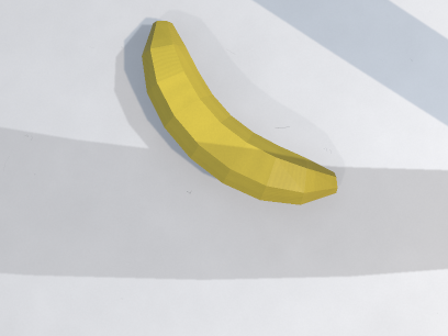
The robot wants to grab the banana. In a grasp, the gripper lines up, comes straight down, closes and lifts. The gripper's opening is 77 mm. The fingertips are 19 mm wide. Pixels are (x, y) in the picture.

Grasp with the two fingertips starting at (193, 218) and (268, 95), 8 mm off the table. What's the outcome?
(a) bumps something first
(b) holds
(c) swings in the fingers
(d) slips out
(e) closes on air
b
